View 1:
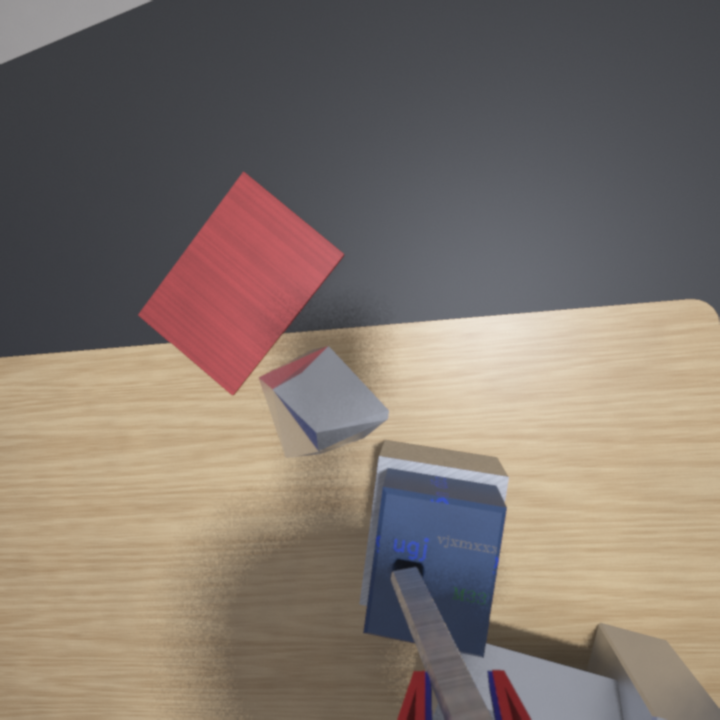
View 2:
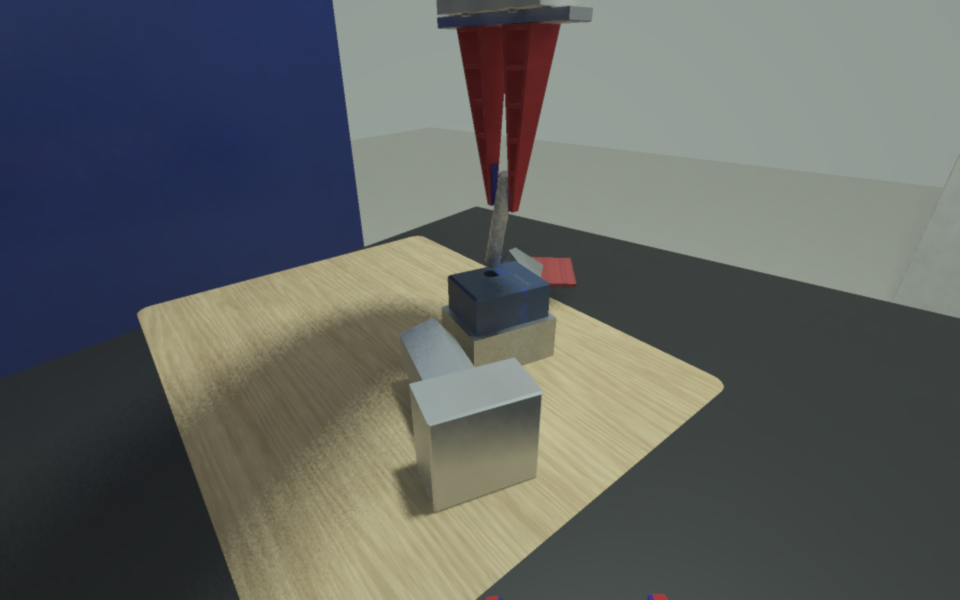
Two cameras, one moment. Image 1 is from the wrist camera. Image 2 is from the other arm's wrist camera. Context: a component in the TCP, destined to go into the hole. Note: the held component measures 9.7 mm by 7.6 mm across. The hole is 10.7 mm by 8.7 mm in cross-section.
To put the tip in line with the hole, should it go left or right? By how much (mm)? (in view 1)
Right, 1 mm
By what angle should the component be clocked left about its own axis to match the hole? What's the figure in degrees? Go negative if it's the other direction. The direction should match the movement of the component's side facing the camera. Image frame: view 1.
-13
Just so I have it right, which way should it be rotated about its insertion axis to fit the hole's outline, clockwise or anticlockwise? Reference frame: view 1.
Clockwise
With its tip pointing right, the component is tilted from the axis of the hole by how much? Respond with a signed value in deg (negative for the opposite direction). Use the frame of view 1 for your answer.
-16
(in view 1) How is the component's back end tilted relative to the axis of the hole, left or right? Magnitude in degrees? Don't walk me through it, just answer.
Right, 16 degrees
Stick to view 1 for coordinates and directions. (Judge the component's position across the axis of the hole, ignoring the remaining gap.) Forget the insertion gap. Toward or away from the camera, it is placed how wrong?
Too much toward the camera
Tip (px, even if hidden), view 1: x=404, y=576
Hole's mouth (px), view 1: x=408, y=570
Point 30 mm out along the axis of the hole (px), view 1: x=404, y=620
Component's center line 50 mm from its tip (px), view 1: x=454, y=687
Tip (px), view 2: x=491, y=264
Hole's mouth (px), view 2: x=491, y=273
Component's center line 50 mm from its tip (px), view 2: x=503, y=198
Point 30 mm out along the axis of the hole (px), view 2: x=491, y=231
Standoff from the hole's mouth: 6 mm
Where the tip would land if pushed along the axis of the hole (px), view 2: x=491, y=272
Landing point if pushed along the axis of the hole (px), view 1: x=405, y=567
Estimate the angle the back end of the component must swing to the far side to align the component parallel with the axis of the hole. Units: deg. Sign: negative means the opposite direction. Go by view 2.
14
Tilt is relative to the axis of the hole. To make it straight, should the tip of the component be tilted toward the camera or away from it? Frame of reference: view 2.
The tip should be tilted 14° toward the camera.
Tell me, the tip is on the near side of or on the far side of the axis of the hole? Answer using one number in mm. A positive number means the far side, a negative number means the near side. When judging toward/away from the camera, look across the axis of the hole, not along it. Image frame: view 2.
1
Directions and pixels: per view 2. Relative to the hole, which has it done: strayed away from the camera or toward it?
away
